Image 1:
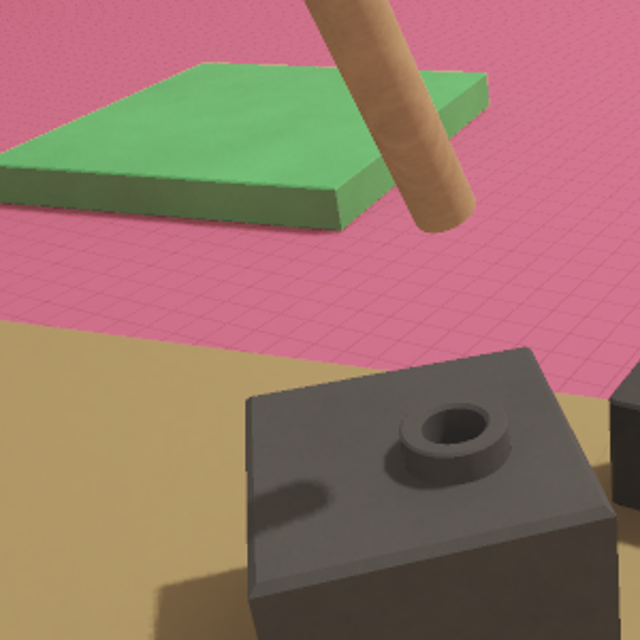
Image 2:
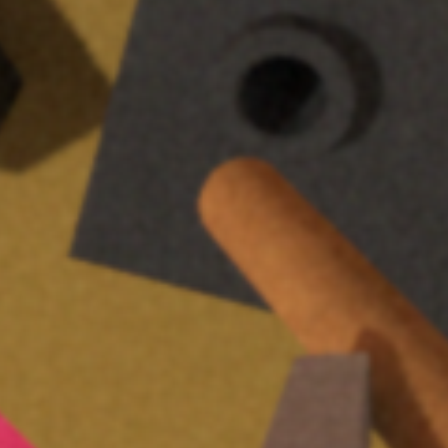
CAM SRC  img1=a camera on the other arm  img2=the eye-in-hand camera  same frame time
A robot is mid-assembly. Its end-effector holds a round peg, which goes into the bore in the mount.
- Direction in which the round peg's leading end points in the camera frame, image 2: [-0.32, -0.18, 0.93]
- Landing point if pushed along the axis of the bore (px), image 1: (469, 428)
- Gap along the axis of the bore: 34 mm
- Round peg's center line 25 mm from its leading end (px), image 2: (320, 285)
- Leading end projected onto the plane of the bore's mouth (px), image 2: (271, 75)
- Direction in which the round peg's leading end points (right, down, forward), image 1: [0.27, 0.70, 0.66]
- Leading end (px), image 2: (243, 201)
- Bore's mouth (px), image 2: (283, 98)
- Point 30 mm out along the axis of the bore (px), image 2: (261, 209)
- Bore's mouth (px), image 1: (453, 422)
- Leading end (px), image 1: (445, 211)
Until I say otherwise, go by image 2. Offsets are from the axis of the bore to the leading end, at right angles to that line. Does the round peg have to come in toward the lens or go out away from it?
out
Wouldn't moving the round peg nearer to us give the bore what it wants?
No
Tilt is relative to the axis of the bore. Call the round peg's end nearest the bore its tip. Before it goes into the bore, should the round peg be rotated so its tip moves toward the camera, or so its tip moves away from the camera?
It should be rotated so its tip moves toward the camera.
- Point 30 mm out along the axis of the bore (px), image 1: (431, 236)
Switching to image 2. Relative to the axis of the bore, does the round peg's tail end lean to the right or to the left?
Right
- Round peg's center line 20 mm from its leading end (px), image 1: (385, 84)
